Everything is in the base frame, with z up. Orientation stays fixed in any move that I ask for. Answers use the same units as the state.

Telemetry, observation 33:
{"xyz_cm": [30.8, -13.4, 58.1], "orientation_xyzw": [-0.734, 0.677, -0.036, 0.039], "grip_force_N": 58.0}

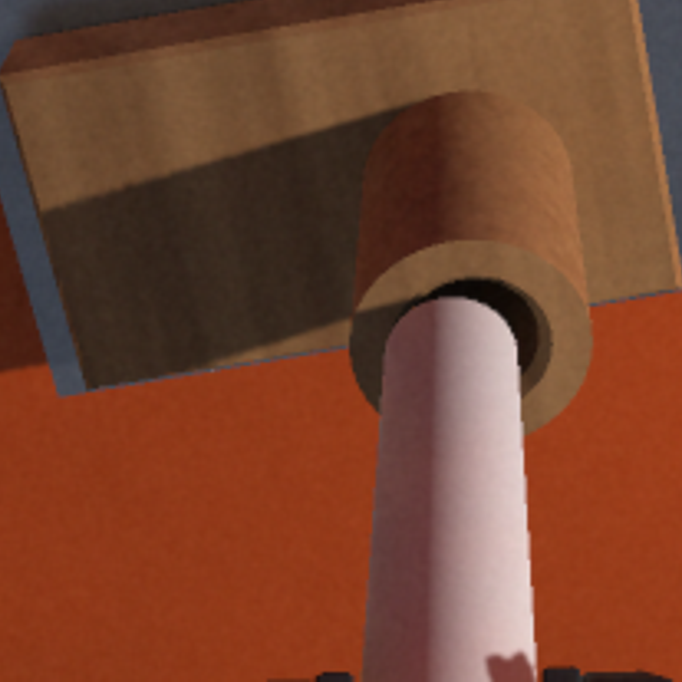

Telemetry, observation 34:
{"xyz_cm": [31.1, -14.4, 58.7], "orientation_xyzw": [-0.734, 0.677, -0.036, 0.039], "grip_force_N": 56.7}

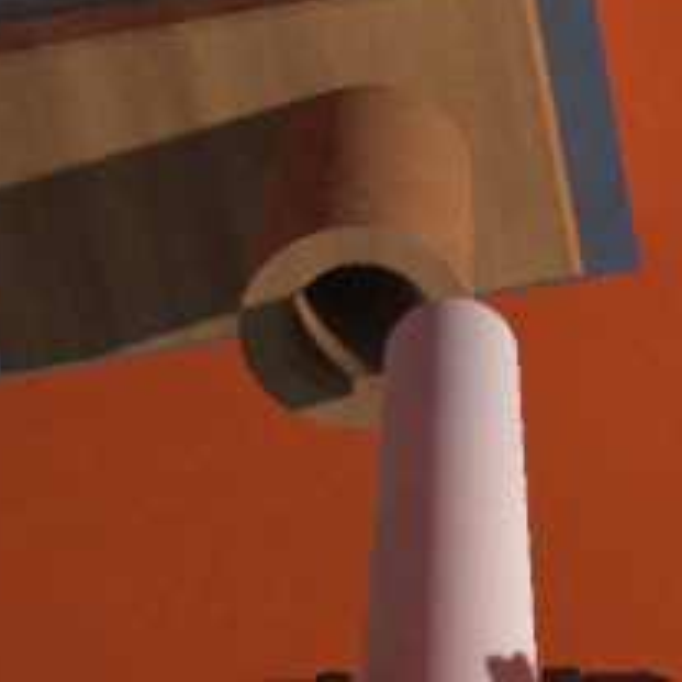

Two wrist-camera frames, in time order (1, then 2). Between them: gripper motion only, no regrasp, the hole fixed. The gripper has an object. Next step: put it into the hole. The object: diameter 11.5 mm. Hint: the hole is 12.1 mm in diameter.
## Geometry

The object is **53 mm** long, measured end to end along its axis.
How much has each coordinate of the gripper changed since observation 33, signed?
[0.3, -1.0, 0.6]

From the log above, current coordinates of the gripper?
[31.1, -14.4, 58.7]
